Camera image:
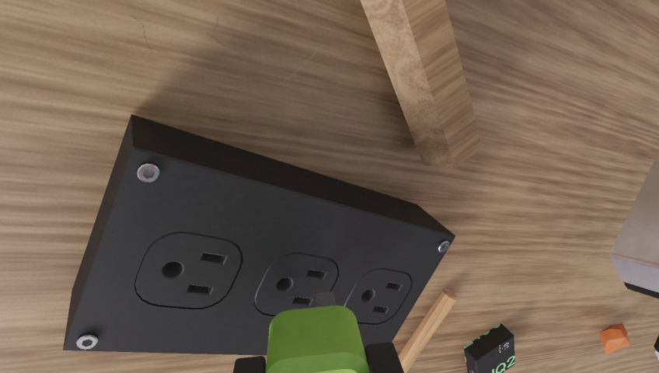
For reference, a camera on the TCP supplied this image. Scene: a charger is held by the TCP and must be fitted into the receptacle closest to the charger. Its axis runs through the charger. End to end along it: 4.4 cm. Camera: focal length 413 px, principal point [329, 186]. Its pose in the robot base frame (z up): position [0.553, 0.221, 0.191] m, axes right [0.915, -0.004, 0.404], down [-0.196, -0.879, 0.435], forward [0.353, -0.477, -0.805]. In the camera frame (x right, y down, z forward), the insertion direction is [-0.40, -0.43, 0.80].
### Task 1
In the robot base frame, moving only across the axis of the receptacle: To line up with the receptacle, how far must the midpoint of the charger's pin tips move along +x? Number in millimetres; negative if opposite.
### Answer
-1.8

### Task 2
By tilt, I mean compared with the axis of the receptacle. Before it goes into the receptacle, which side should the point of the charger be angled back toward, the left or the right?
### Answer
It should be angled back toward the left.

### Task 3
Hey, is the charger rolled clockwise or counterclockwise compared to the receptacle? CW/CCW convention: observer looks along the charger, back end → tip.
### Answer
Counterclockwise

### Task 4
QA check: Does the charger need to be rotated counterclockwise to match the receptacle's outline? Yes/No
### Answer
No

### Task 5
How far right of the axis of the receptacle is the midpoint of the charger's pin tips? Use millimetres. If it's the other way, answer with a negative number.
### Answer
0.3

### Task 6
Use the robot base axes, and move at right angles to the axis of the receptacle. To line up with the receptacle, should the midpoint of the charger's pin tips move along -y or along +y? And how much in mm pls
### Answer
+y, 4.4 mm

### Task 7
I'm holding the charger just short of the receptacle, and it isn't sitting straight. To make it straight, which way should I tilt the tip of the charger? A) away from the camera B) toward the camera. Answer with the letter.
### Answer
B

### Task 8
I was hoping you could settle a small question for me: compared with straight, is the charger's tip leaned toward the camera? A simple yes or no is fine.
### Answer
No

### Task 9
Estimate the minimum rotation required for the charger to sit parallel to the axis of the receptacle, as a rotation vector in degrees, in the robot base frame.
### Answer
[13, 18, 0]

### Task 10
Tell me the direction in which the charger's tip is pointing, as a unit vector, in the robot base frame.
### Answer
[0.31, -0.22, -0.92]

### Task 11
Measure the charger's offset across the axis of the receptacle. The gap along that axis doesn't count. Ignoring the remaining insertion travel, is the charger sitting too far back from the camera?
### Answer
Yes.

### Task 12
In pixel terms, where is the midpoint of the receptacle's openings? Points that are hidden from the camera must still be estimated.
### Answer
[298, 286]

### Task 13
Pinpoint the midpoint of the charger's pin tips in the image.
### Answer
[312, 310]

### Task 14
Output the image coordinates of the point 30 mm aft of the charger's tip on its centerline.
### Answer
[316, 367]

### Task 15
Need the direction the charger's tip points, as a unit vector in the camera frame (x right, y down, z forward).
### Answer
[-0.09, -0.27, 0.96]

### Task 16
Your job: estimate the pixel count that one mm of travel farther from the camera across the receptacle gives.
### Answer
1.9

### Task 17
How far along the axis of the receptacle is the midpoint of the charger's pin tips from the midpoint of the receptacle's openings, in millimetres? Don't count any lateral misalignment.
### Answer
9.3 mm

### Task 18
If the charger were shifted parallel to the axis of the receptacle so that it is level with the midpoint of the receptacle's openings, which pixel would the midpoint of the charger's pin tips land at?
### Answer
[303, 294]

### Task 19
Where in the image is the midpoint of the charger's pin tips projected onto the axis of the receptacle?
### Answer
[306, 303]

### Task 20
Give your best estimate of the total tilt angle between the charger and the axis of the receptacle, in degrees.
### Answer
23°
